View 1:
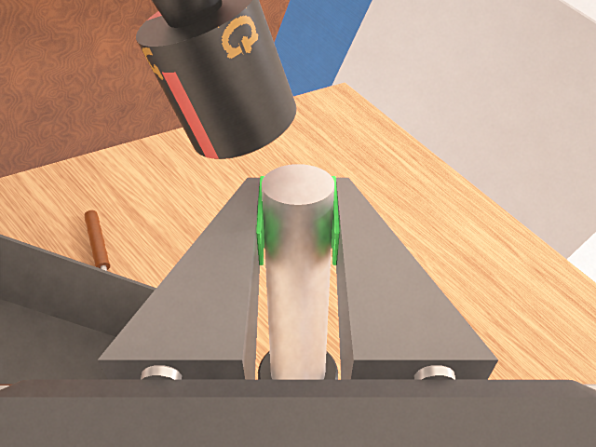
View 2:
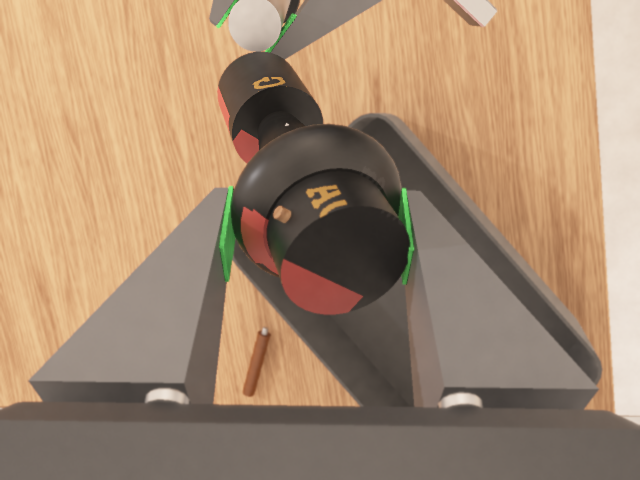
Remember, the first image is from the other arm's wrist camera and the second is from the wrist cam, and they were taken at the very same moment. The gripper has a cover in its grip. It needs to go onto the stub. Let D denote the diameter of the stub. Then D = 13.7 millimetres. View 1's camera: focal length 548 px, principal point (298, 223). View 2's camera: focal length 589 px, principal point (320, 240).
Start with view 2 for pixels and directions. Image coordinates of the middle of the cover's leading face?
(258, 92)
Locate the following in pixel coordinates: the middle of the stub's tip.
(254, 24)
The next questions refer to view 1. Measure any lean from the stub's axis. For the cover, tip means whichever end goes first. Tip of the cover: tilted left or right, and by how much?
Right by 18°
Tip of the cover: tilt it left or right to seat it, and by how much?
Left by 18°
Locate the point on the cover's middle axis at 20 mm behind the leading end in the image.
(203, 31)
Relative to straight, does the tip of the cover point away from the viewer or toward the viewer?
away
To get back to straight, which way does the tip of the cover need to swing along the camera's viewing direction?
Toward the camera
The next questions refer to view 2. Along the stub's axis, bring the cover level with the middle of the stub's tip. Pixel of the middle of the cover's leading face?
(260, 86)
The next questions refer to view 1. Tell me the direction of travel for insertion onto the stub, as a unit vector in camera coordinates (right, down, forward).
[0.00, 0.79, 0.61]
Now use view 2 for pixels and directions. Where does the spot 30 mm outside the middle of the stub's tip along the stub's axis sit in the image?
(240, 49)
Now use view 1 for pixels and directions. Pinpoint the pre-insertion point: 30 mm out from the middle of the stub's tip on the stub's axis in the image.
(297, 21)
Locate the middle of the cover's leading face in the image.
(244, 124)
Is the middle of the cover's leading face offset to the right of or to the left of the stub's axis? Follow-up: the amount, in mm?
Left, 9.9 mm
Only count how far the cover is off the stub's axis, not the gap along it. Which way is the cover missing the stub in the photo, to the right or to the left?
It's missing it to the left.
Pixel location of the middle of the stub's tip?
(297, 183)
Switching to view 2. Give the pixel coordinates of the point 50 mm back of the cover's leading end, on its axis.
(308, 189)
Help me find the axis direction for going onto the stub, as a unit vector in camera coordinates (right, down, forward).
[0.00, -0.50, 0.87]
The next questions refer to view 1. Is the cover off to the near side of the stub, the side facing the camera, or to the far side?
far
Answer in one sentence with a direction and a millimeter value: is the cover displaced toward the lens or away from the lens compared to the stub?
It is displaced 12.7 mm away from the lens.
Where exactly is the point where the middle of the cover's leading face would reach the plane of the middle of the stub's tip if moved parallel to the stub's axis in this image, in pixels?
(246, 150)
